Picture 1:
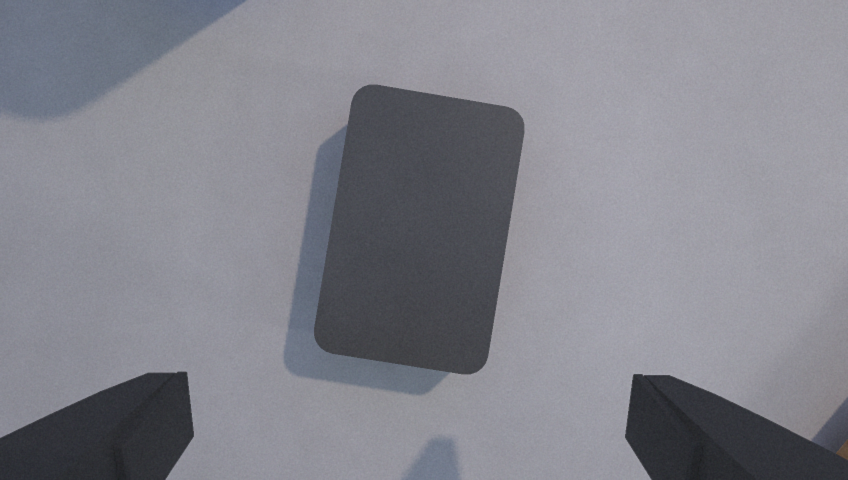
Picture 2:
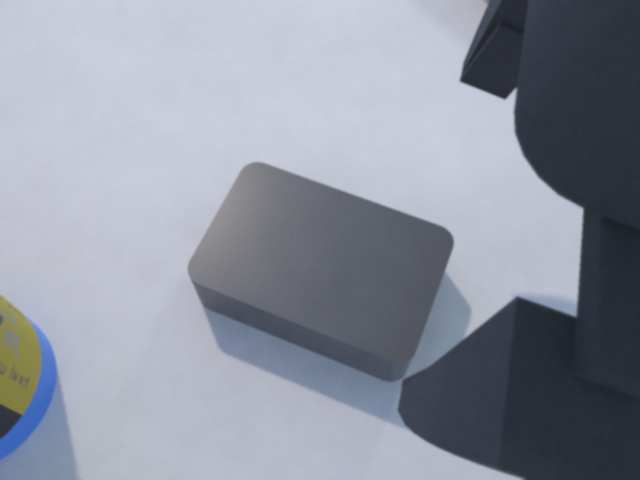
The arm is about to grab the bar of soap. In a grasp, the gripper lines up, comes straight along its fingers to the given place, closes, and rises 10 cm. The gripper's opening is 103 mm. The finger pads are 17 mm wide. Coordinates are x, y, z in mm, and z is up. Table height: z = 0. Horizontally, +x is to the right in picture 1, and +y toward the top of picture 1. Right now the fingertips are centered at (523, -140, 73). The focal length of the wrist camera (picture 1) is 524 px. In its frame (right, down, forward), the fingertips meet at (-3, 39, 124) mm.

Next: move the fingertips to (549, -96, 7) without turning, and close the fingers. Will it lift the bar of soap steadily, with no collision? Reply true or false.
false
